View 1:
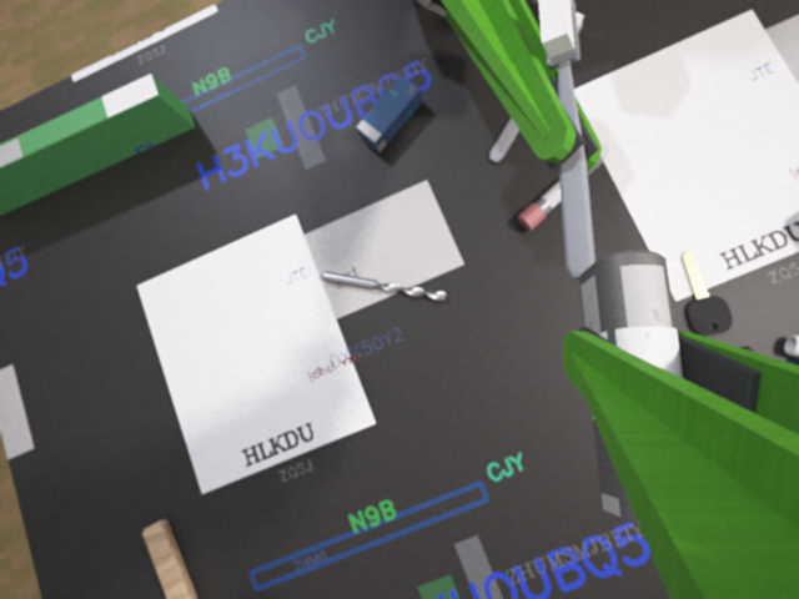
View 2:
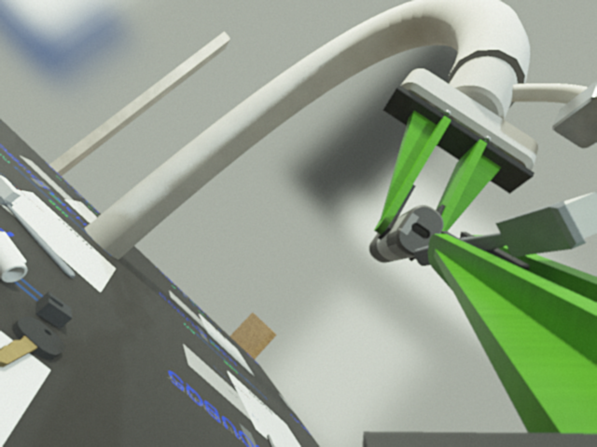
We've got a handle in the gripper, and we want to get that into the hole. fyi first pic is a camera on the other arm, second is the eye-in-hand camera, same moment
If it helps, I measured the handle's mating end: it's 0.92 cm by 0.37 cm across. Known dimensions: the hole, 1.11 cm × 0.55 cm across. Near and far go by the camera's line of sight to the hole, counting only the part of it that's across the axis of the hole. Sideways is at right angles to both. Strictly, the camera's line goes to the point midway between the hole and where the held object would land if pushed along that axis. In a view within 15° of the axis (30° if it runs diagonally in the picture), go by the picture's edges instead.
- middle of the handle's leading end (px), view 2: (417, 258)
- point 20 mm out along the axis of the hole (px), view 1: (611, 204)
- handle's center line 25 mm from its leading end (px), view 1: (575, 206)
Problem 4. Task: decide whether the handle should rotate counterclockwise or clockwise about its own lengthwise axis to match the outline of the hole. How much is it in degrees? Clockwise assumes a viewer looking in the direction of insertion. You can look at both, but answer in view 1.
32.9 deg counterclockwise
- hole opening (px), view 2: (420, 230)
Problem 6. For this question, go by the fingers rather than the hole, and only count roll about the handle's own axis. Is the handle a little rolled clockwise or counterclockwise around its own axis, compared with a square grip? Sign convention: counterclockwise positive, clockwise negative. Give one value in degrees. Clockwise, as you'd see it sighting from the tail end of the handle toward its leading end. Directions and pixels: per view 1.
22.7
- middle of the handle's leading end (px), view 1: (581, 277)
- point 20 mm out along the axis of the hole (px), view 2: (435, 224)
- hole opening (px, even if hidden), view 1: (618, 265)
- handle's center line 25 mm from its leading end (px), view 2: (436, 254)
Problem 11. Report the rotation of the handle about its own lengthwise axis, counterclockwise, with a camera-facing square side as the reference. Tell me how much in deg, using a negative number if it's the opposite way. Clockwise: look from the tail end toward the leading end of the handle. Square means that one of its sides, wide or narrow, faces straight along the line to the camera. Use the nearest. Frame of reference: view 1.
-12.2
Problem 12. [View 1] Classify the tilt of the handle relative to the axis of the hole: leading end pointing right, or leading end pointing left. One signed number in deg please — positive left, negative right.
0.8
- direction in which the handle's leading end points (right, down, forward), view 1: [-0.01, 0.97, -0.26]
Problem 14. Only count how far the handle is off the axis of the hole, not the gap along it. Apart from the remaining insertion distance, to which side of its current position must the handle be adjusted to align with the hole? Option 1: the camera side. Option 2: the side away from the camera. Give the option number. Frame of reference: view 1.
1
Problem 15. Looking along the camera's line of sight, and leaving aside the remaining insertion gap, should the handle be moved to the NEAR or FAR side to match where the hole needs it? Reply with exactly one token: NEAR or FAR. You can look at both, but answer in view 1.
NEAR
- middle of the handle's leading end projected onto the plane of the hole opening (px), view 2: (417, 258)
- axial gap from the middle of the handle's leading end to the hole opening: 0.2 mm
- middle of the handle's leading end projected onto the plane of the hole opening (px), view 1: (581, 278)
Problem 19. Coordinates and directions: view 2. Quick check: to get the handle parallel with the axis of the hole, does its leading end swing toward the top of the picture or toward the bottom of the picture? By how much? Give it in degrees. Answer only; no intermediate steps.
0.7 deg up
